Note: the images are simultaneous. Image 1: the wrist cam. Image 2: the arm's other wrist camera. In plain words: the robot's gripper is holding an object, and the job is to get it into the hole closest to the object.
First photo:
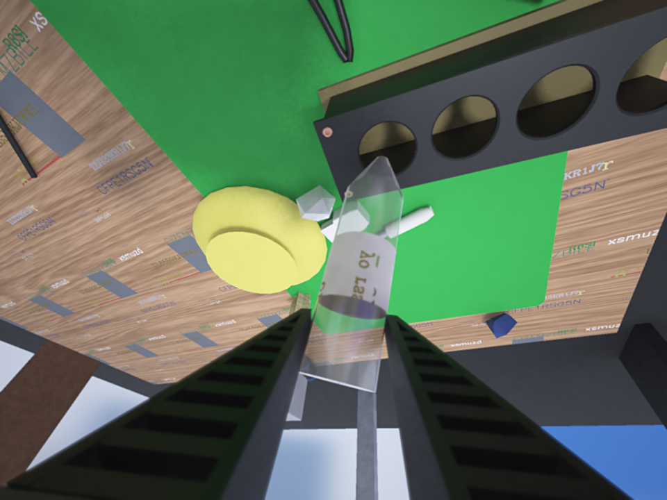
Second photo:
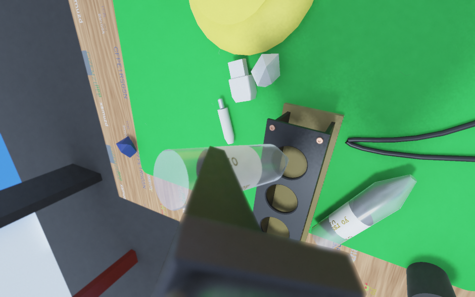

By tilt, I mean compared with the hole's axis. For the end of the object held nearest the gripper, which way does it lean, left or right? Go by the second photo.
left
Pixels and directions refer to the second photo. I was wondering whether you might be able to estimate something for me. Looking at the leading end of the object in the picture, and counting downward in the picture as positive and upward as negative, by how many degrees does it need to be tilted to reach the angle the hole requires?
-15°
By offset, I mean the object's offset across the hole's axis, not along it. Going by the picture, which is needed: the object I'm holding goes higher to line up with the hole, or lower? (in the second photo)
lower
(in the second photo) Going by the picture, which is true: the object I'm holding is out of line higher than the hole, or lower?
higher
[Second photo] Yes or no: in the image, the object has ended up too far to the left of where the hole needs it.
Yes
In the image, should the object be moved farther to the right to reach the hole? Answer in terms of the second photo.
Yes
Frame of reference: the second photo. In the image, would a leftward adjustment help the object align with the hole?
No
